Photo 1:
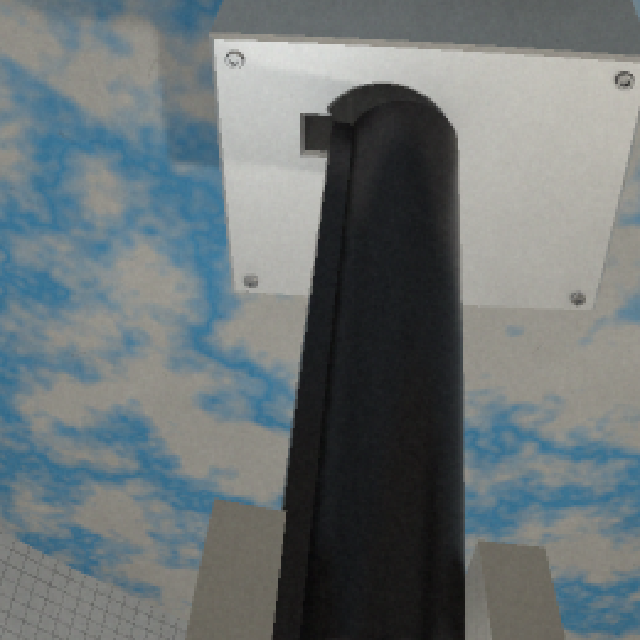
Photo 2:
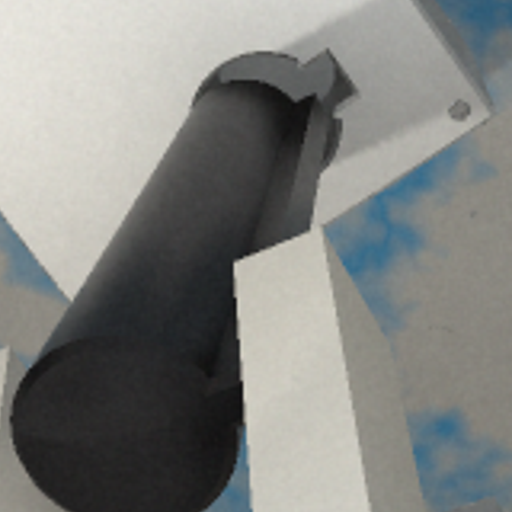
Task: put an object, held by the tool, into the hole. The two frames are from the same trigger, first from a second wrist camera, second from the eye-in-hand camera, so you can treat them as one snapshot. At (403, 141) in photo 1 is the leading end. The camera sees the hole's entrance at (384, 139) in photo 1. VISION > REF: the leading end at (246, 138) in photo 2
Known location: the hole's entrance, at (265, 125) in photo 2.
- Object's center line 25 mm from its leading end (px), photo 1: (400, 219)
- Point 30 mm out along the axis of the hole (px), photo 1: (376, 227)
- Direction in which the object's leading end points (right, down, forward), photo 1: [0.05, -0.65, 0.76]
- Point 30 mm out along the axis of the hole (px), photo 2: (254, 178)
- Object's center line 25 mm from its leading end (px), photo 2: (231, 177)
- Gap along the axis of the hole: 0.7 mm
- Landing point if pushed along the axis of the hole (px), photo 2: (247, 137)
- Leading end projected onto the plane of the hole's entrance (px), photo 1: (403, 140)
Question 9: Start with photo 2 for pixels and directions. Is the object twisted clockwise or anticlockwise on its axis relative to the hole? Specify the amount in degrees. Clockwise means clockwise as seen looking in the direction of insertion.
10° clockwise
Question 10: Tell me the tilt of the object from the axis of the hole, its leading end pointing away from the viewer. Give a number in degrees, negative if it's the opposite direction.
2
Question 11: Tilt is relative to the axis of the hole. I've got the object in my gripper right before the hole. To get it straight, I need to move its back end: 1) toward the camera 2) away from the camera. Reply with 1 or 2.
2
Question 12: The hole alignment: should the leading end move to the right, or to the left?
Right
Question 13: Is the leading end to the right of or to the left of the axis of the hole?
Left
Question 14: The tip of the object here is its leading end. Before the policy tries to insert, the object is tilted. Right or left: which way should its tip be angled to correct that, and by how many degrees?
Left, 3 degrees
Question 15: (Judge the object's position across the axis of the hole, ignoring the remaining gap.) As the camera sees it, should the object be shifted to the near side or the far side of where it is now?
the near side
